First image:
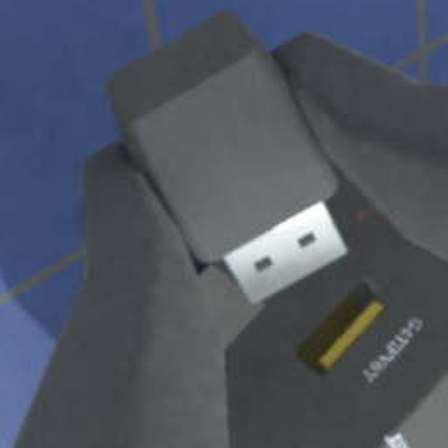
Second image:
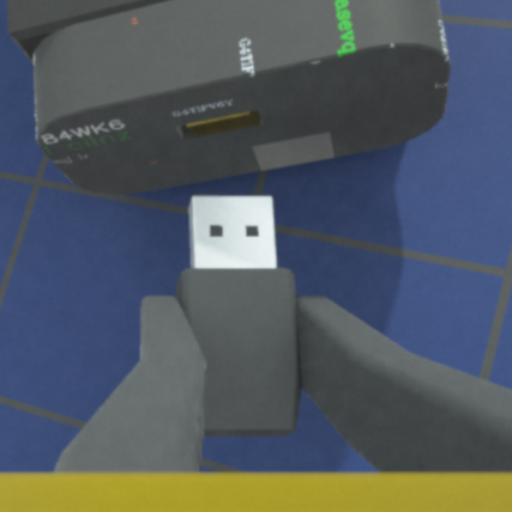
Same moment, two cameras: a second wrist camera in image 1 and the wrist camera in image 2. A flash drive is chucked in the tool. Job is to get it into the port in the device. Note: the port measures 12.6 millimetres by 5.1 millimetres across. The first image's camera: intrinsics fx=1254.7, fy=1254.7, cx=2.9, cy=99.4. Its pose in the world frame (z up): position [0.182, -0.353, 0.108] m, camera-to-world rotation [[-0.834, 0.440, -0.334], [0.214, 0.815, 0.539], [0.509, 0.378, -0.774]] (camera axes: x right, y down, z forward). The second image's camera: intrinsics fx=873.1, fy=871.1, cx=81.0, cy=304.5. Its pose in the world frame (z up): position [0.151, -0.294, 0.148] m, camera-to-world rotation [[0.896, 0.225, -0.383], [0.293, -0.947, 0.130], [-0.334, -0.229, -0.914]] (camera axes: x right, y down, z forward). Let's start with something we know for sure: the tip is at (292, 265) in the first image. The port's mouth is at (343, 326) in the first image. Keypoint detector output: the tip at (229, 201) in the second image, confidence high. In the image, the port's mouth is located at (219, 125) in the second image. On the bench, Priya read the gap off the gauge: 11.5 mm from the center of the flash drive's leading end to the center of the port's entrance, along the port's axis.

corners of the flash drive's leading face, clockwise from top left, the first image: (237, 277), (330, 225), (349, 253), (253, 305)
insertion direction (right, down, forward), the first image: [0.50, 0.60, 0.62]
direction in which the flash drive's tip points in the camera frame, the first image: [0.45, 0.62, 0.64]
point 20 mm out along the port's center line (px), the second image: (231, 249)
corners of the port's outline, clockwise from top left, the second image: (175, 126), (258, 109), (262, 124), (182, 140)
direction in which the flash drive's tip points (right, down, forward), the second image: [0.00, -0.96, 0.28]
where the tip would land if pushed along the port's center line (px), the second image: (222, 132)
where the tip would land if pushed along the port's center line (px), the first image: (327, 315)
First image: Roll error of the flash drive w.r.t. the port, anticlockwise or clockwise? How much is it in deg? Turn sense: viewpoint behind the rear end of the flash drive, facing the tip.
clockwise, 20°
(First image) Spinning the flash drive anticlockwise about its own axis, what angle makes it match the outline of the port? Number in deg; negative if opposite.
+20
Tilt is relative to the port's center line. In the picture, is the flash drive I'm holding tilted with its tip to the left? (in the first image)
Yes
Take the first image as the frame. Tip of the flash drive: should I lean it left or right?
Right.
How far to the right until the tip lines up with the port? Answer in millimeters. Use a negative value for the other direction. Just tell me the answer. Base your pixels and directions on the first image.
+0.8
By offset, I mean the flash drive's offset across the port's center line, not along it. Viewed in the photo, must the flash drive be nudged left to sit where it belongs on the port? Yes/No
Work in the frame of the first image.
No
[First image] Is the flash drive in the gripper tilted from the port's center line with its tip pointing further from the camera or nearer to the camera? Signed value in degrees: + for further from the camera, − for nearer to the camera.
+1
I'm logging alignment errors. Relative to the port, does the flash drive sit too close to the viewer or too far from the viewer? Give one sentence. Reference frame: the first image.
It sits too far from the viewer.
